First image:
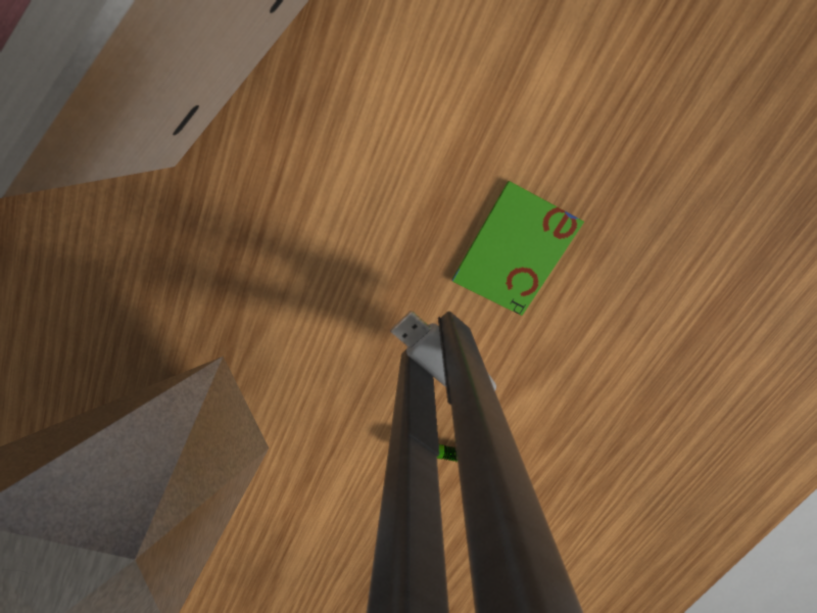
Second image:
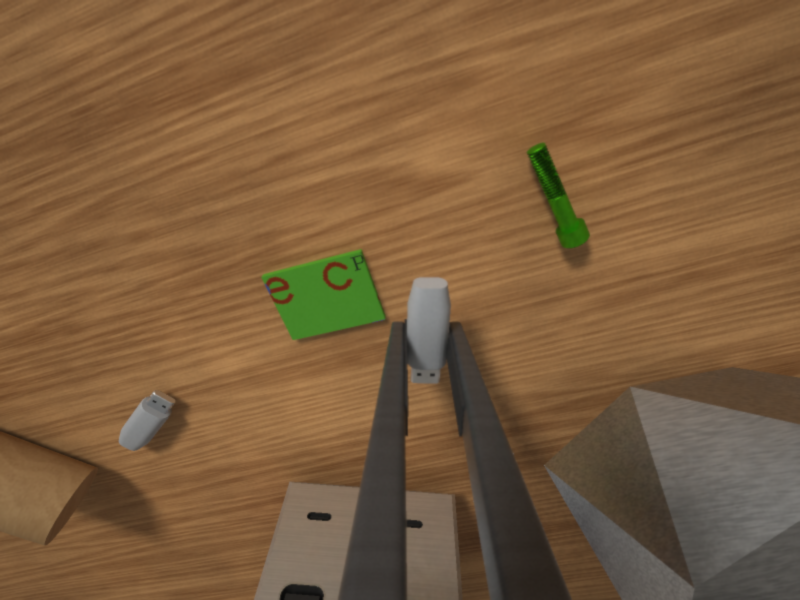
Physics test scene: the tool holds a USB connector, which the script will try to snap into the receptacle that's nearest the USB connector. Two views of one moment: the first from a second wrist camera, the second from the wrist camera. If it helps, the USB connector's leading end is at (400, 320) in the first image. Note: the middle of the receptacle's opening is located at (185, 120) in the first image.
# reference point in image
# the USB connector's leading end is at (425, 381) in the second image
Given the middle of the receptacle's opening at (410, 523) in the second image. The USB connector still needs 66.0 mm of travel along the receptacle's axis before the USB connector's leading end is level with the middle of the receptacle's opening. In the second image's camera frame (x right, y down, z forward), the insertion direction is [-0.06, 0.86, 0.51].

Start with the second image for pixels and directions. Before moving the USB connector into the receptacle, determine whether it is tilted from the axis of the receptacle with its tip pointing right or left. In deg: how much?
Right, 3°

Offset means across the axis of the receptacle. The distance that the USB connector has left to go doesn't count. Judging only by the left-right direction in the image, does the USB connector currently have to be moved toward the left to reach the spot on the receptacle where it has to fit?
No

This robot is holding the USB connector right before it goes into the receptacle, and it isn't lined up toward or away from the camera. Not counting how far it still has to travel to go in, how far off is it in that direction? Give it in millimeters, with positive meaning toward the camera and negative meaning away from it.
-0.8 mm

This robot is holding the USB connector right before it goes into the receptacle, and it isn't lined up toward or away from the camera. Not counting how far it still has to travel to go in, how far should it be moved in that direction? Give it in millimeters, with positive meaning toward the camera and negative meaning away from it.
+0.8 mm
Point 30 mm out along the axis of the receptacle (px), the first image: (291, 221)
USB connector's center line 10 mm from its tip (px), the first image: (428, 345)
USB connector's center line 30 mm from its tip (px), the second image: (430, 288)
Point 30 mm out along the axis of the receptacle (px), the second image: (417, 468)
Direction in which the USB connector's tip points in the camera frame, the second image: [-0.01, 0.86, 0.51]
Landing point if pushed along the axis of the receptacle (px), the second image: (408, 521)
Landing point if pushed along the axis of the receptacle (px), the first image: (190, 117)

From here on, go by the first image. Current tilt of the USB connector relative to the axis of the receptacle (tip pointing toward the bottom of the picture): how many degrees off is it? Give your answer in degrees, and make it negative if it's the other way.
3

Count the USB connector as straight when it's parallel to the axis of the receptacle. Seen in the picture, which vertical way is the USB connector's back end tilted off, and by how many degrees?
Up, 3°
